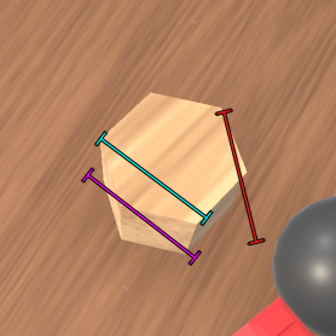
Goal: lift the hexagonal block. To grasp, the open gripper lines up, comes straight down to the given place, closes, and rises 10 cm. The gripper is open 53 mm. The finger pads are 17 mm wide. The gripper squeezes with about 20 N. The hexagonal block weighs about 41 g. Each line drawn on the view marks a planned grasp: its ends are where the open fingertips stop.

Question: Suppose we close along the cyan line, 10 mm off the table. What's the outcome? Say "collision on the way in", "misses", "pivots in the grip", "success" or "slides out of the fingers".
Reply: collision on the way in
